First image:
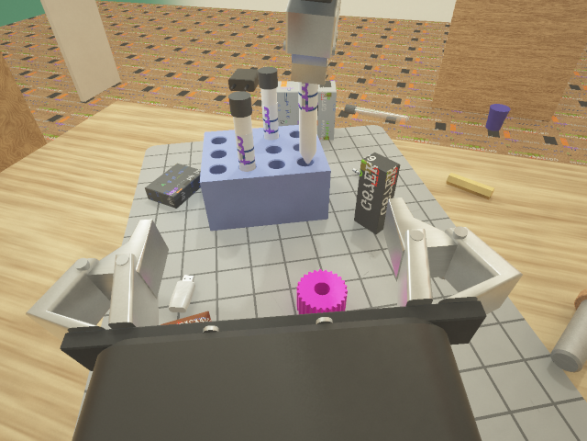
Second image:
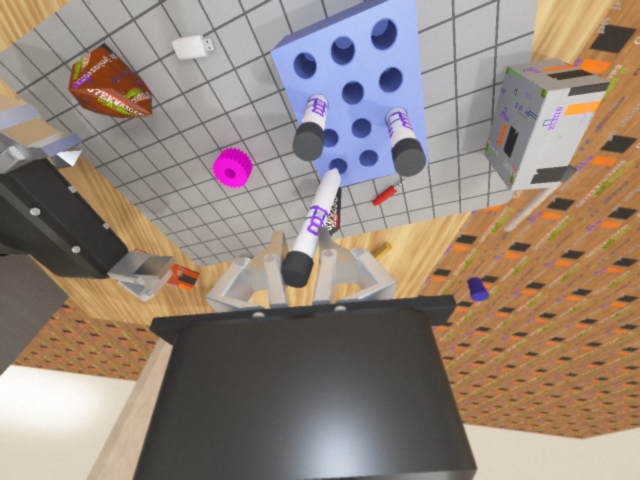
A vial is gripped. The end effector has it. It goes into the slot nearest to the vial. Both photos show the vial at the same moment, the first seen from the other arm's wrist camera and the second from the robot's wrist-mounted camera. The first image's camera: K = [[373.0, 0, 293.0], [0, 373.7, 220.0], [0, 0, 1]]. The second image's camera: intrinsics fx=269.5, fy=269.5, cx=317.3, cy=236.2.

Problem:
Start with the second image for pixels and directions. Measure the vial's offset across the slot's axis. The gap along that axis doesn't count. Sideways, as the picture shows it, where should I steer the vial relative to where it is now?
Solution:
Further right

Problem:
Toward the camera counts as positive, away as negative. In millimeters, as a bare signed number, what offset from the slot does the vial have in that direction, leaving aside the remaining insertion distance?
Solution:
-2.3

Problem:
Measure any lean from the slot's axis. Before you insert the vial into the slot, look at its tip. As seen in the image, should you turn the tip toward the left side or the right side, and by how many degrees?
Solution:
The left side, 10 degrees

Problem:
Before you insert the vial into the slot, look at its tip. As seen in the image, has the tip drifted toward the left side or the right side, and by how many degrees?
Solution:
The right side, 10 degrees

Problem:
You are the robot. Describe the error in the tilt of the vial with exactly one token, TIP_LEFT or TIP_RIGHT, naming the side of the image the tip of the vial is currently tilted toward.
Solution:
TIP_RIGHT
